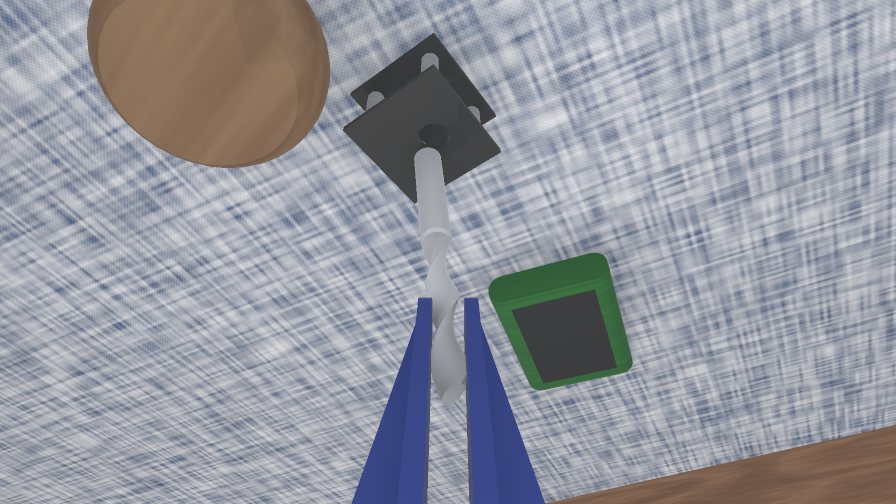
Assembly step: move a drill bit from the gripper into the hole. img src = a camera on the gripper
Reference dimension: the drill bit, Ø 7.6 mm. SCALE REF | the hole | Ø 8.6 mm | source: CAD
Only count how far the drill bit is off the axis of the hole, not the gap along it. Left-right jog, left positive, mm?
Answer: -1.7 mm
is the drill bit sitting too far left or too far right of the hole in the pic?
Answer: too far left
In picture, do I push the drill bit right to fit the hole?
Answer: Yes
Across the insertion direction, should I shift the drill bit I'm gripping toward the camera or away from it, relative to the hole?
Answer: I should shift it toward the camera.
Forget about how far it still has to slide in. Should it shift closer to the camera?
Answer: Yes
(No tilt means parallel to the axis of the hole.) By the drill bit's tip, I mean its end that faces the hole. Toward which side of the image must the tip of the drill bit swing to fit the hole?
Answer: Right
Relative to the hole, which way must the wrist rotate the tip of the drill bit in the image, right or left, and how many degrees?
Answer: Right, 4 degrees
